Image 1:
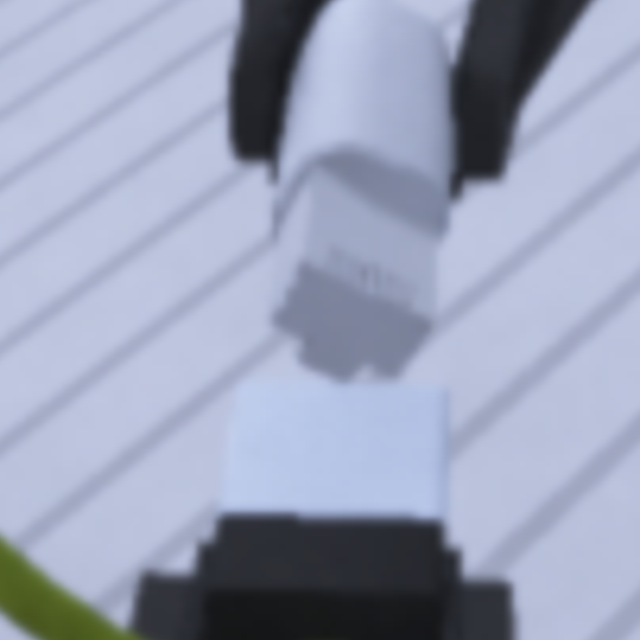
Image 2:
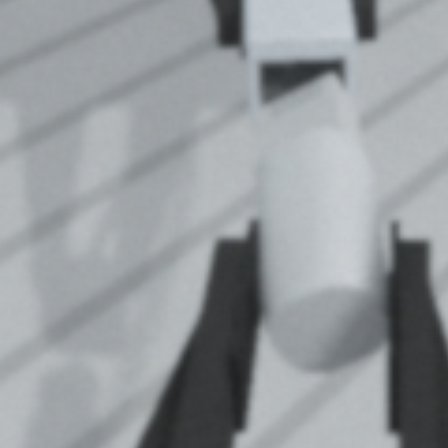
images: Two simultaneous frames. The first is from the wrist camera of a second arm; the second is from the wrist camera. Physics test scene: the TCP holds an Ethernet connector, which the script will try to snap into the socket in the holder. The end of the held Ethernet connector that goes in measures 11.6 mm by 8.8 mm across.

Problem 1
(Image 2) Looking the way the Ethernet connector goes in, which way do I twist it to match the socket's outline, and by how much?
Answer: Clockwise, 27.0°

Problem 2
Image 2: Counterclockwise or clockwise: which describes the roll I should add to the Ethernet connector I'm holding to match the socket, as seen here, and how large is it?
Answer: Clockwise, 27.0°.
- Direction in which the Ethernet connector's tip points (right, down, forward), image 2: [-0.10, -0.65, 0.75]
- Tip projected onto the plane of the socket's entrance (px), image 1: (341, 420)
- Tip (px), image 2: (307, 107)
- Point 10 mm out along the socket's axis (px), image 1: (351, 388)
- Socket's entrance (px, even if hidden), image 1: (344, 464)
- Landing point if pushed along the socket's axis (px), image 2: (302, 58)
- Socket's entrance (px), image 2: (302, 82)
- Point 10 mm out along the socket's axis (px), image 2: (306, 120)
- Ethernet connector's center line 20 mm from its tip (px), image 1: (363, 194)
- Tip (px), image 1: (350, 323)

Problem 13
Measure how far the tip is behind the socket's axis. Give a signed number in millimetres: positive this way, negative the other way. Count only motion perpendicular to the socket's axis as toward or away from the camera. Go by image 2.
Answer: -4.0

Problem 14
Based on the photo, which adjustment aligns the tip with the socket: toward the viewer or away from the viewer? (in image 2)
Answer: Away
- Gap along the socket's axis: 12.9 mm
